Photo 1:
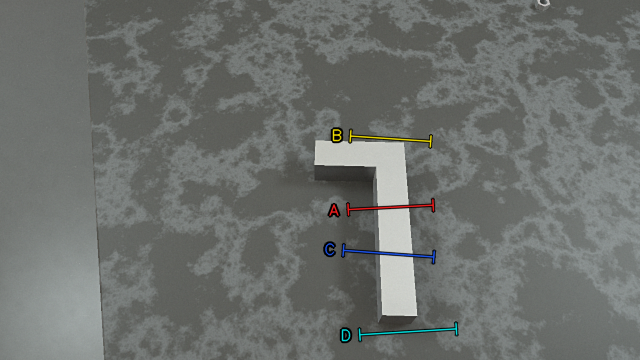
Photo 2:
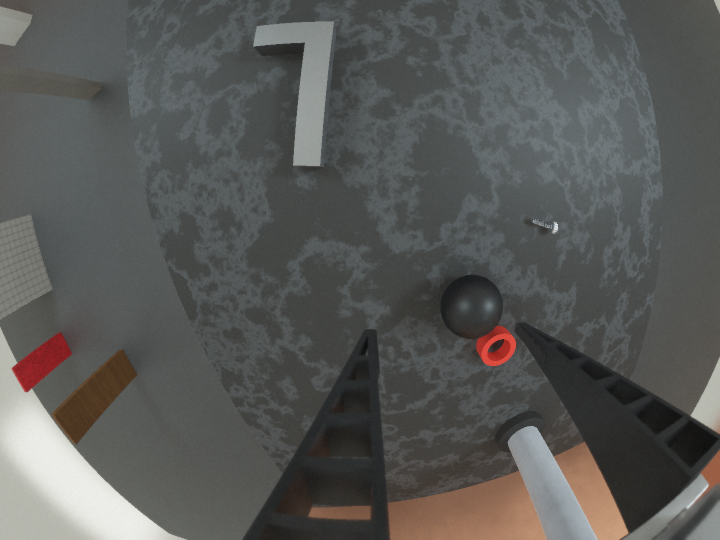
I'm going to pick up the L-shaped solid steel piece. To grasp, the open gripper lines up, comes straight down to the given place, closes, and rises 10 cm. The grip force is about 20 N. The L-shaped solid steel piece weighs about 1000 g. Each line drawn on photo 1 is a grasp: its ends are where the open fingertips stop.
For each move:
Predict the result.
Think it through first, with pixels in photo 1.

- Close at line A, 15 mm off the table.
Open fingertips: [348, 209] and [433, 205]
Way in: clear.
The fingers overlap it by 11 mm from their tips.
Width at the pads: 24 mm
Once gripped, the pads press on it about 5° from head-on.
Weight: about 1000 g
Center of mass: [378, 209], 10 mm horizontally from the middle of where it's gripped
The pads can hold that.
Answer: It's held firmly, and lifts cleanly.
